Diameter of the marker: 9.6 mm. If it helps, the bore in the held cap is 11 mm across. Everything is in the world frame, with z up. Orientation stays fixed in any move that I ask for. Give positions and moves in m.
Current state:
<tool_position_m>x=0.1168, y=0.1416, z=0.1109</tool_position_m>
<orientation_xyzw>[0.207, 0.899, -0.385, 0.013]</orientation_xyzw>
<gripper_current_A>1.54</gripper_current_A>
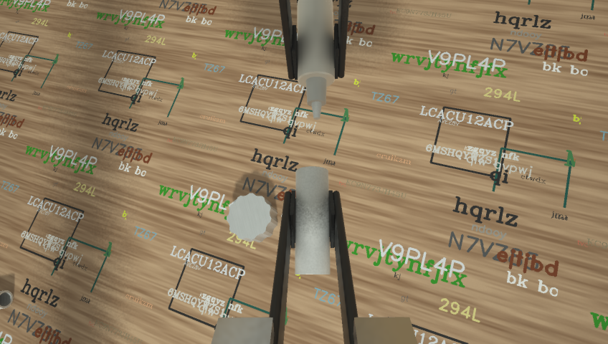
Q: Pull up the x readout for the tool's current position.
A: 0.1168 m

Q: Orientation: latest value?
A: [0.207, 0.899, -0.385, 0.013]
